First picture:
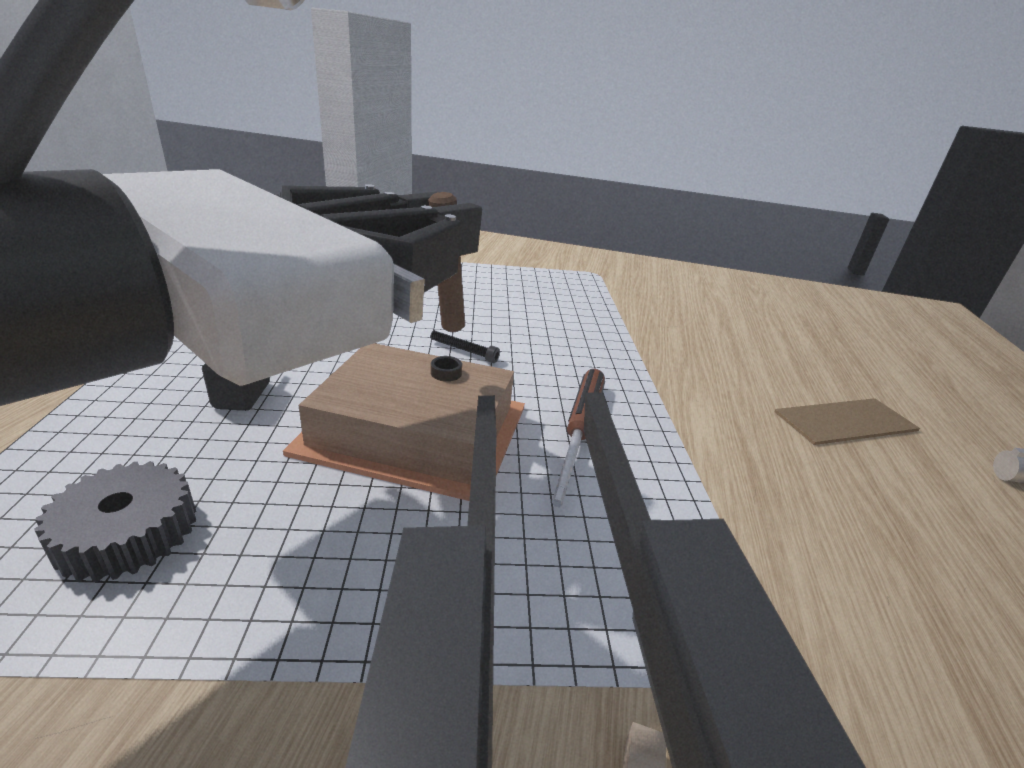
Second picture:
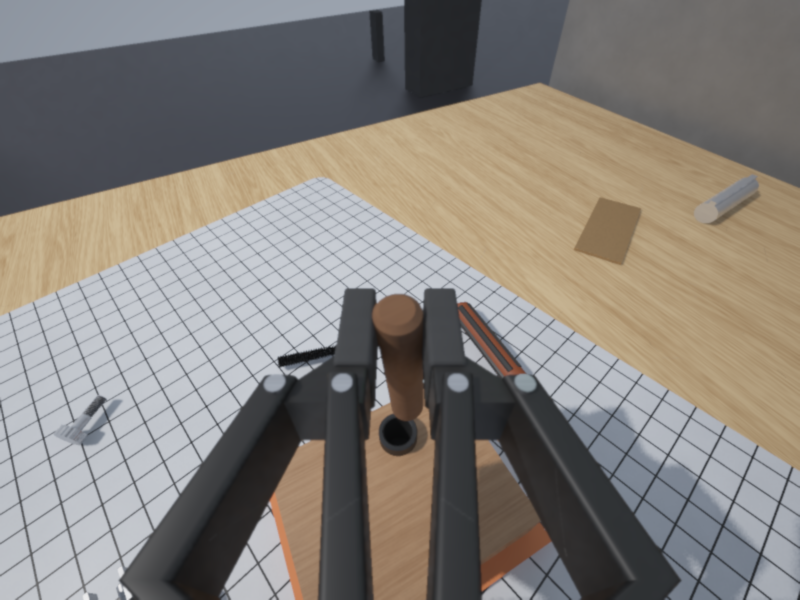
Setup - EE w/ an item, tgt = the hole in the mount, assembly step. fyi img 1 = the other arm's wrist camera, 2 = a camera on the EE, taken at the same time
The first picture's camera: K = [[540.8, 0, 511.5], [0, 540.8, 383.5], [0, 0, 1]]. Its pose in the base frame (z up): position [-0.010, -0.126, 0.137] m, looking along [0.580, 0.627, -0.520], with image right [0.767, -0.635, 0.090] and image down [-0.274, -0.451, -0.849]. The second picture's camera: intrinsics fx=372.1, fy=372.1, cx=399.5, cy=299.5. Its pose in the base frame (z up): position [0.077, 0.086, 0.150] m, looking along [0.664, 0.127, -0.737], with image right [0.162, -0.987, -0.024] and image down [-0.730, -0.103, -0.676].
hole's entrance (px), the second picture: [397, 430]
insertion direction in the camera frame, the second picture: [0.02, 0.68, 0.74]
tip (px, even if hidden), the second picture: [407, 406]
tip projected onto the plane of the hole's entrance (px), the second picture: [407, 430]
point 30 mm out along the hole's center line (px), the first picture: [448, 316]
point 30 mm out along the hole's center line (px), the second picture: [395, 400]
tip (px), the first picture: [453, 328]
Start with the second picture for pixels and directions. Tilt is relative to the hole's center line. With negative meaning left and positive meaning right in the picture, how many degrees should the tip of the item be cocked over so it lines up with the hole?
-2°
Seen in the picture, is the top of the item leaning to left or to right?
left
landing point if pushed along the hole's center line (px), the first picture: [452, 366]
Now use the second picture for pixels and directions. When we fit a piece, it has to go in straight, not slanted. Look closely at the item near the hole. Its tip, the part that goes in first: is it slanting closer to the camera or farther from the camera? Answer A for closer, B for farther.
B
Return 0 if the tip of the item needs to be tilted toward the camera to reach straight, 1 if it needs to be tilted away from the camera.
0
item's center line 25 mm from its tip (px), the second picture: [404, 382]
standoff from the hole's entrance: 24.4 mm
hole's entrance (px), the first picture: [446, 362]
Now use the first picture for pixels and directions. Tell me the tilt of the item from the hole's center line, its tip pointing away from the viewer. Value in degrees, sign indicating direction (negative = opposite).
4
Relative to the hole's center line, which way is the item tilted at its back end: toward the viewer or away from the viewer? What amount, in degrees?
4° toward
